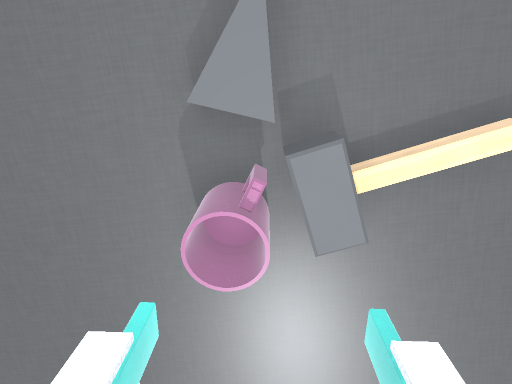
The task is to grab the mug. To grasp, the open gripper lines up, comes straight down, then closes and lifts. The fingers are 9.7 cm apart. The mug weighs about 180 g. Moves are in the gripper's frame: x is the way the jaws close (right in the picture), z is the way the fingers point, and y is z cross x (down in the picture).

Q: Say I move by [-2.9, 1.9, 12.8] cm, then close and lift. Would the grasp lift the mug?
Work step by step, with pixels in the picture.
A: Open fingertips: [173, 234] and [286, 236]
Their height above the table: 5.9 cm
Way in: clear.
The fingers overlap it by 2.1 cm from their tips.
Width at the pads: 7.1 cm
Once gripped, the pads press on it head-on.
Weight: about 180 g
Center of mass: [233, 223], 0.0 cm horizontally from the middle of where it's gripped
The pads can hold that.
Answer: Yes.

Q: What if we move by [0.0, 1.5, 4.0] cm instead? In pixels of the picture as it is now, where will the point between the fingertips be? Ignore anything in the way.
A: [261, 295]

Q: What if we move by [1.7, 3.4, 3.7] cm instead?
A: [288, 326]

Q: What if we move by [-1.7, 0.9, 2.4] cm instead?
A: [230, 303]

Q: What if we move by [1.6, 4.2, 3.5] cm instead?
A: [286, 338]
